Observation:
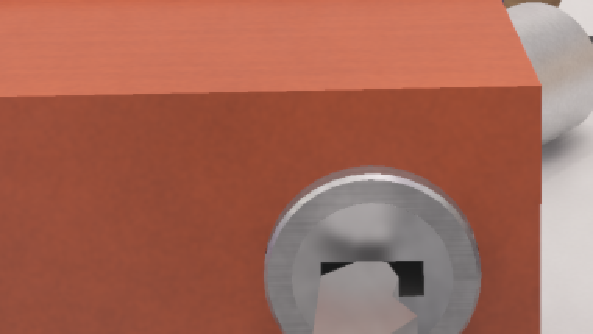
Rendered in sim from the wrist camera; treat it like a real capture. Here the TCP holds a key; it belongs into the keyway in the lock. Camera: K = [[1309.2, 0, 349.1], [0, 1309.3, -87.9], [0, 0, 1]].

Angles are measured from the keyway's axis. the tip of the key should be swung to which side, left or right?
left

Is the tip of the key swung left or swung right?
It's swung right.

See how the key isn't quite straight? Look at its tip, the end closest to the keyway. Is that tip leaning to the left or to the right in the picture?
Right

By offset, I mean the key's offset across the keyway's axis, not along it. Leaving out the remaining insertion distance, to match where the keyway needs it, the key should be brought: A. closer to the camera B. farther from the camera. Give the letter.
B
